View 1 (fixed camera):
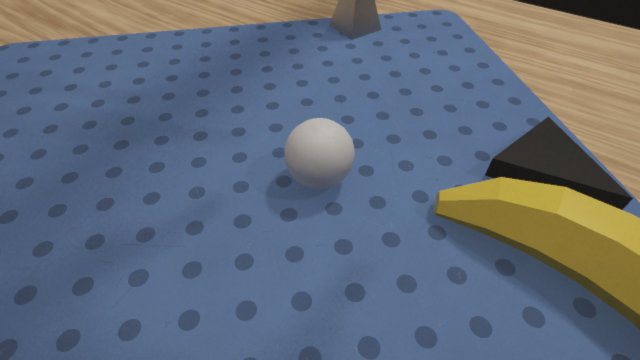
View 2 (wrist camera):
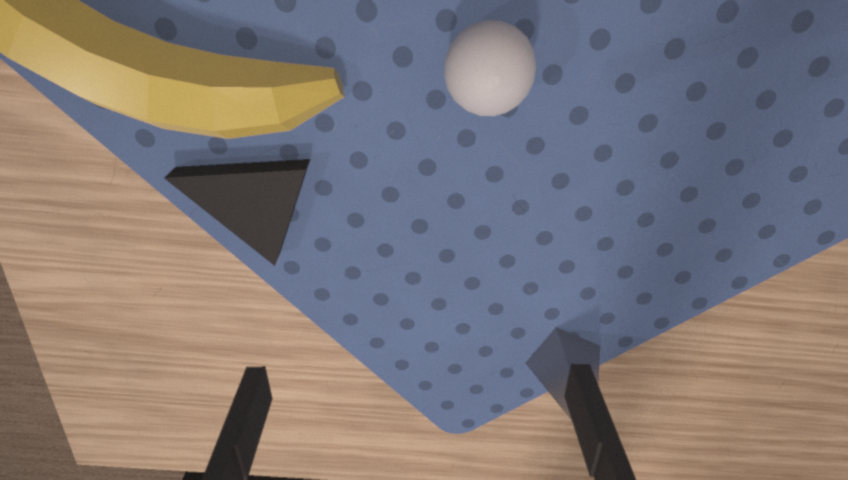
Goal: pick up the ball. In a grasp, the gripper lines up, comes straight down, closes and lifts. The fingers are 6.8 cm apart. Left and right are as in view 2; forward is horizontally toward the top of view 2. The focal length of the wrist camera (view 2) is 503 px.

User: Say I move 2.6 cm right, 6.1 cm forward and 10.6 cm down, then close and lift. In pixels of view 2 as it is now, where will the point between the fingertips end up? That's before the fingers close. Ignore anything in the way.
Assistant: (492, 22)

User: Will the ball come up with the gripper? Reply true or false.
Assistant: false
